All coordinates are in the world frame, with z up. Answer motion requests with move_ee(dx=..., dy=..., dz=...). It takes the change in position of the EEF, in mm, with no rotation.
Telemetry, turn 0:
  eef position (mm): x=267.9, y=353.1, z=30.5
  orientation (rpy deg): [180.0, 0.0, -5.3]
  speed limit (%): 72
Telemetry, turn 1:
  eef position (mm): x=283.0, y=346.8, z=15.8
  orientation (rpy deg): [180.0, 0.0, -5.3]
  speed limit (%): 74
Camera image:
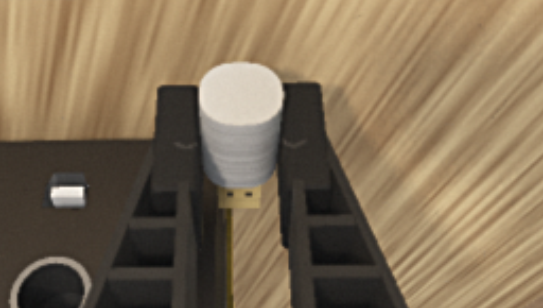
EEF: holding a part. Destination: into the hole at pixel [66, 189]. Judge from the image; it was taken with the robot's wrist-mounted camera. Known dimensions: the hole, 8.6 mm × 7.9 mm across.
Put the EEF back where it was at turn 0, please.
move_ee(dx=-15.1, dy=6.3, dz=14.7)
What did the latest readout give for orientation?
[180.0, 0.0, -5.3]
